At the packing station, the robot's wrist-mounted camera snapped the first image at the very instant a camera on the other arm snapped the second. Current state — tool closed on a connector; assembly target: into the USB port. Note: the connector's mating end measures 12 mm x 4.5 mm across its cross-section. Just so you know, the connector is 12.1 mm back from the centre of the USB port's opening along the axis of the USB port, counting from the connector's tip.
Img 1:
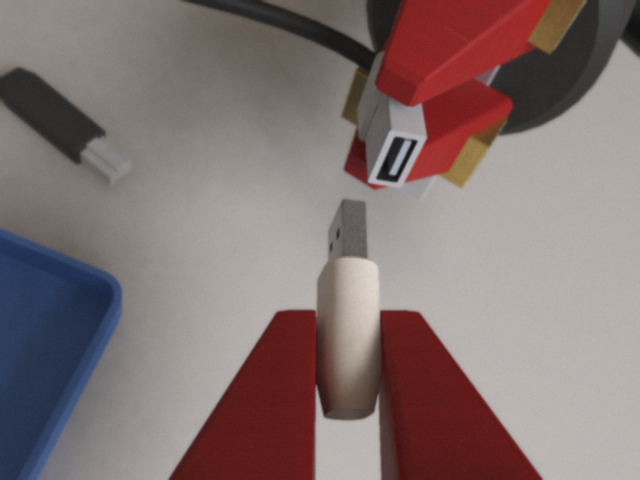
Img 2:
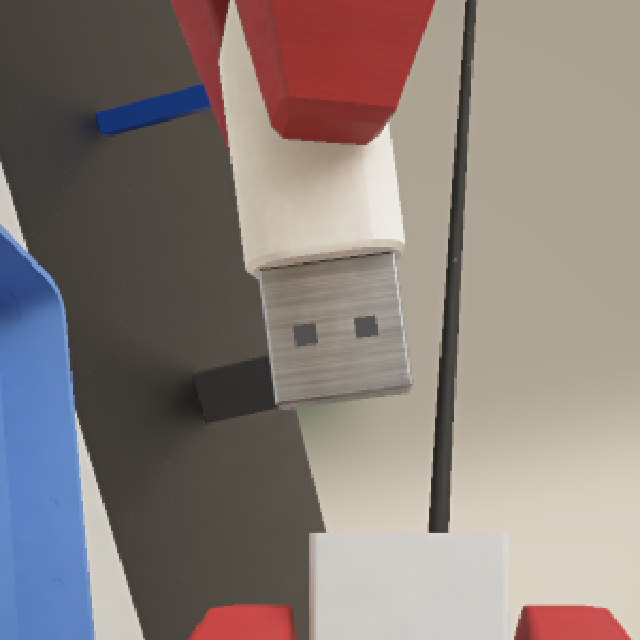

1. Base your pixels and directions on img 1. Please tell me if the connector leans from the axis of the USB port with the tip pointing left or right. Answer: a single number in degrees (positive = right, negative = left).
+1

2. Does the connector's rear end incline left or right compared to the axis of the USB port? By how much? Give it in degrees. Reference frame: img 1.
left, 1°

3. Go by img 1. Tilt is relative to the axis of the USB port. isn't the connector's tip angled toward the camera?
yes

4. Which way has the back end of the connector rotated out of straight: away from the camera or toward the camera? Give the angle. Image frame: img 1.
Away from the camera, 8°

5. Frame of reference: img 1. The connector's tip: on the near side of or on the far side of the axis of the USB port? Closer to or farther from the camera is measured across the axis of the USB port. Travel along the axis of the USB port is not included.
far side

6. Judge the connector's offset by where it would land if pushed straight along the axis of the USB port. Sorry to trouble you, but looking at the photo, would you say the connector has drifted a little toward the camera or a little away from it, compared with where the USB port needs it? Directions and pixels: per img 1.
away

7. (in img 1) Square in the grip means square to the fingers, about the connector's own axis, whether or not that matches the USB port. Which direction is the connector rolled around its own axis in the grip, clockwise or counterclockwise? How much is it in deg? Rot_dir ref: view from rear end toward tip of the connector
clockwise, 13°

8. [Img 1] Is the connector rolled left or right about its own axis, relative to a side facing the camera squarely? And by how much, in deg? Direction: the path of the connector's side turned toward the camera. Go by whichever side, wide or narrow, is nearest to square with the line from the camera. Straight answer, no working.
right, 15°
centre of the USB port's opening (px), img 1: (396, 160)
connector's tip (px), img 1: (346, 216)
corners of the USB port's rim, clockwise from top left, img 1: (394, 136), (418, 140), (397, 183), (375, 179)
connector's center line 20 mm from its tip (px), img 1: (347, 313)
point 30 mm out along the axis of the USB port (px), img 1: (409, 288)
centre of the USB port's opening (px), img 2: (407, 534)
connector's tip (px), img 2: (344, 399)
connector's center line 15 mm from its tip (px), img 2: (322, 231)
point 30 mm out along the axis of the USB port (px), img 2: (406, 161)
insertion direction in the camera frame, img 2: [0.00, 1.00, -0.06]
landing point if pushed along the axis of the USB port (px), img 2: (344, 536)
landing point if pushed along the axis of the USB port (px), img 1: (344, 170)
